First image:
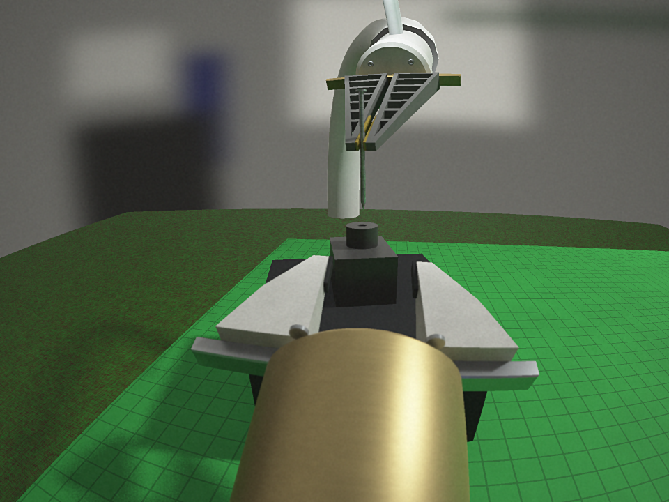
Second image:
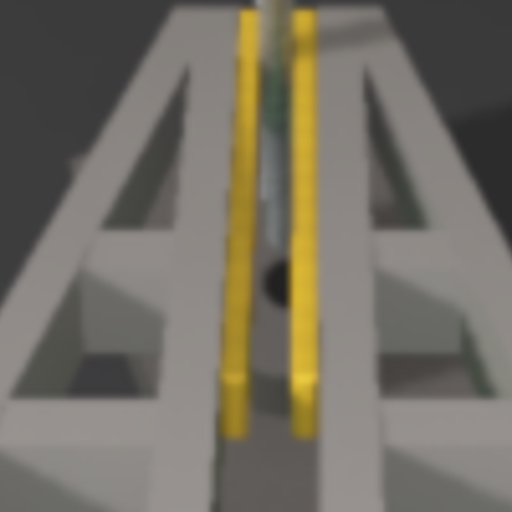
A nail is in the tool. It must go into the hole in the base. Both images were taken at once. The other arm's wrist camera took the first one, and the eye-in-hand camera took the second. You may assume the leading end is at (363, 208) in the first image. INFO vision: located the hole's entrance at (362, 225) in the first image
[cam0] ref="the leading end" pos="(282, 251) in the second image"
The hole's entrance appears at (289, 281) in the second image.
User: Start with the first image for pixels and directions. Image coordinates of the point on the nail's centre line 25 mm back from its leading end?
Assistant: (362, 164)
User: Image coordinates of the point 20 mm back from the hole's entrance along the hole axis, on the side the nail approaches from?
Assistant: (361, 190)
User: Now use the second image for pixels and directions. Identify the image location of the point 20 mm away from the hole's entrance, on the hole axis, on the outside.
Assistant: (287, 195)
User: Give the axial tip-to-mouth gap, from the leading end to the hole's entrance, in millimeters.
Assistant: 9.2 mm
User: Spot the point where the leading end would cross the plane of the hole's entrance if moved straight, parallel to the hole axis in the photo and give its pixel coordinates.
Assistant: (283, 288)
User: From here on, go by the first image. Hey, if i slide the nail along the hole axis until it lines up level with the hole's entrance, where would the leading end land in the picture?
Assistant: (363, 225)
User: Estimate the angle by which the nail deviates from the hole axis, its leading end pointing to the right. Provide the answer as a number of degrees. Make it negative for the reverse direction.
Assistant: 0
